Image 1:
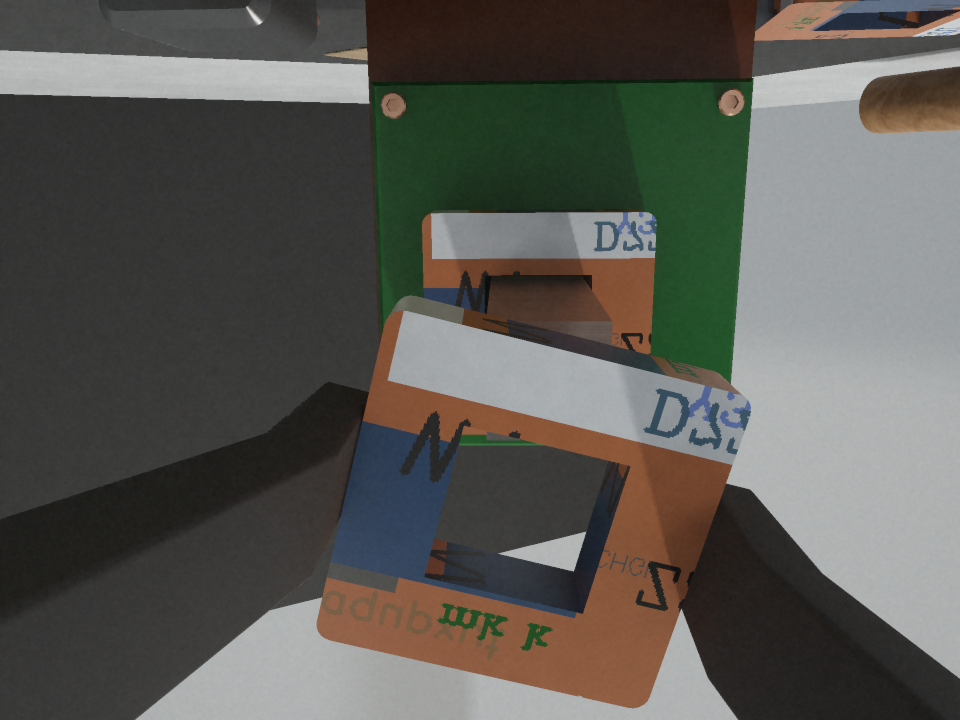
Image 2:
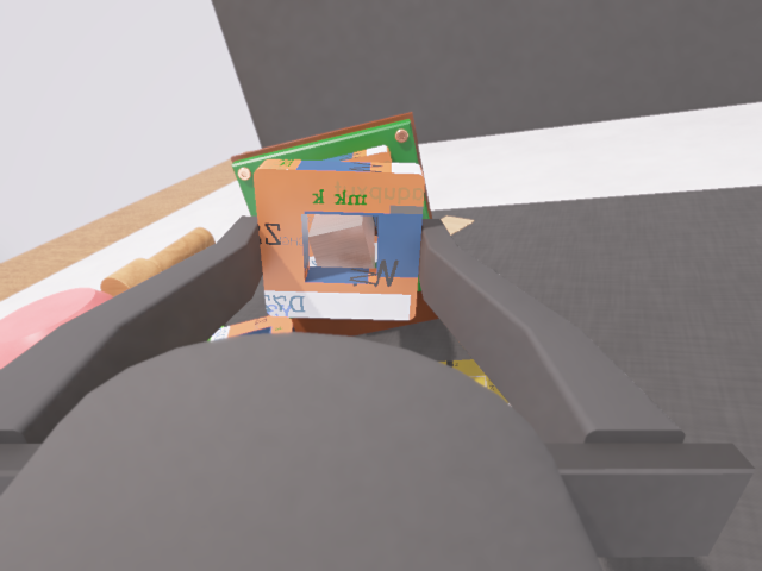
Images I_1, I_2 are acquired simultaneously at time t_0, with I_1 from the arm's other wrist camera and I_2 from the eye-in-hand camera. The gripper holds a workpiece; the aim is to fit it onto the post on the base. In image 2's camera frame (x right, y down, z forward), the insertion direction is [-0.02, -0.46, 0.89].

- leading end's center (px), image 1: [521, 487]
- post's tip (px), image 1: [548, 382]
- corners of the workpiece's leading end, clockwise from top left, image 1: [398, 291], [729, 374], [630, 661], [329, 592]
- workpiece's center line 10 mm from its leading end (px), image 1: [524, 514]
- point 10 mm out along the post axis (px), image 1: [551, 398]
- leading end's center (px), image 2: [343, 236]
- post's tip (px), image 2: [342, 256]
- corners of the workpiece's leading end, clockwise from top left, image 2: [262, 158], [422, 163], [412, 302], [274, 298]
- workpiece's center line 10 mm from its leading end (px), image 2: [340, 246]
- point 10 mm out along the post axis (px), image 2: [340, 266]
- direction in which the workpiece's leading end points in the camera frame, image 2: [0.01, -0.47, 0.88]
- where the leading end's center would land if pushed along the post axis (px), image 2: [345, 221]
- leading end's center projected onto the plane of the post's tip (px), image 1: [519, 454]
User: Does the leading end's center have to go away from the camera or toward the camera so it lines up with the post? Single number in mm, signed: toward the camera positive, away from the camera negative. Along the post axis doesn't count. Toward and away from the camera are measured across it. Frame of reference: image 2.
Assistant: -14.9
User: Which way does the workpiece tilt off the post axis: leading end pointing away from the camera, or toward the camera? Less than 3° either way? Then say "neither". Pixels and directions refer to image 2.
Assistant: neither
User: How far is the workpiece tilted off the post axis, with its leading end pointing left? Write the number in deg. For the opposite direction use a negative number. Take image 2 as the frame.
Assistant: -1.3
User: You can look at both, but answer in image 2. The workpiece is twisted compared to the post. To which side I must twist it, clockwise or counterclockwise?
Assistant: Counterclockwise
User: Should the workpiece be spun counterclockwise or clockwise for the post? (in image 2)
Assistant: Counterclockwise
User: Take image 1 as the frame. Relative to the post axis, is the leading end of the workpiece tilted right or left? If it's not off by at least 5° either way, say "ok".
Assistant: ok
